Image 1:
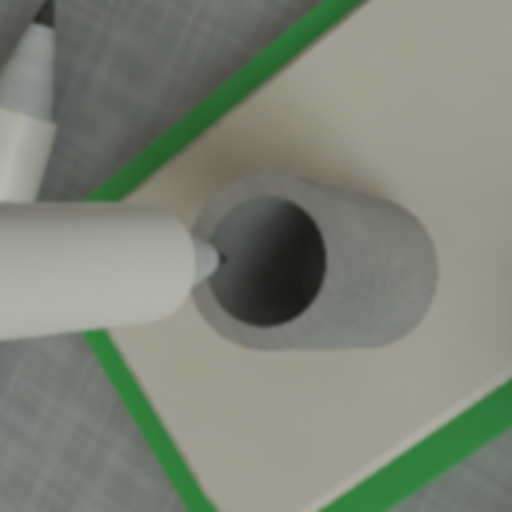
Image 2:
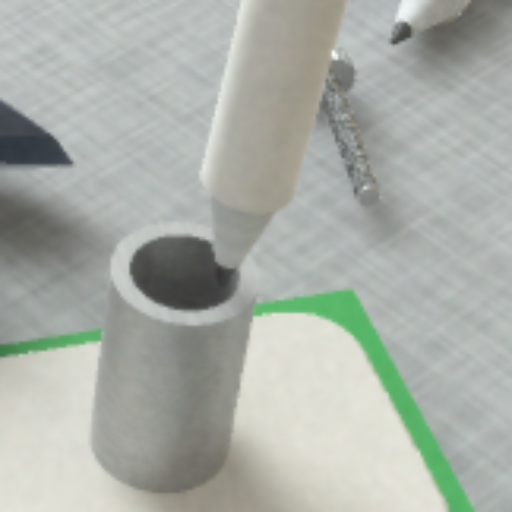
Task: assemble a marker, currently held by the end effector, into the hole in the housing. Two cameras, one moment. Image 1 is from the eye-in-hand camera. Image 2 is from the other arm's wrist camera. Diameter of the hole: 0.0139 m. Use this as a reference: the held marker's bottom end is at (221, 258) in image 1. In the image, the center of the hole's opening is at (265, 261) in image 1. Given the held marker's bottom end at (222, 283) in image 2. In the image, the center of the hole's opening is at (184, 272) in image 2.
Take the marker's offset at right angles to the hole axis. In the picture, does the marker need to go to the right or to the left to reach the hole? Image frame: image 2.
It needs to go to the left.
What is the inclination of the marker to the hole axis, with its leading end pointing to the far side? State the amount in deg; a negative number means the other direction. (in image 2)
-4
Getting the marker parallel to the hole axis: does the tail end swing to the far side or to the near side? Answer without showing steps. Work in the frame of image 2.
near side
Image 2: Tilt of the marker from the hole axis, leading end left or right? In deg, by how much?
left, 4°
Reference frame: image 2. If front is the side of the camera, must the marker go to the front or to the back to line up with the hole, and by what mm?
To the back, 1.2 mm.
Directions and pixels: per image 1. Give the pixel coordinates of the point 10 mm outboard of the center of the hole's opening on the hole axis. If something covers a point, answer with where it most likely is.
(225, 257)
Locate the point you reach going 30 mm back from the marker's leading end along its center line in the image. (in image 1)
(63, 267)
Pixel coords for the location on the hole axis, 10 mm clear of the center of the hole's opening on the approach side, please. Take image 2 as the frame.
(193, 212)
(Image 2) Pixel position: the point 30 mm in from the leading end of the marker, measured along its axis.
(271, 89)
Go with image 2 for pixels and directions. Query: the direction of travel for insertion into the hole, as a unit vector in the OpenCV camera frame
[-0.09, 0.71, 0.70]
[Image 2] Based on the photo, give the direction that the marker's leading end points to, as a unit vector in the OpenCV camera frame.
[-0.16, 0.74, 0.65]
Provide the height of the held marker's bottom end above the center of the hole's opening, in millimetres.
0.2 mm
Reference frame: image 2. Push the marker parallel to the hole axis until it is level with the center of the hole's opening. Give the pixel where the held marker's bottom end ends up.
(221, 285)
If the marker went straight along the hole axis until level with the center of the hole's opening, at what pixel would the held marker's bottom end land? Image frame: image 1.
(222, 258)
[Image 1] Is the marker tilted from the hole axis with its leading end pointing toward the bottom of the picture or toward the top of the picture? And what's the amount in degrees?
up, 5°
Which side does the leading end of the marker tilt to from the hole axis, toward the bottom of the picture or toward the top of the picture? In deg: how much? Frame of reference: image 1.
up, 5°
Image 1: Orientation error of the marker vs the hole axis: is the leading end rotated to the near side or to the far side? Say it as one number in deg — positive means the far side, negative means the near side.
-3
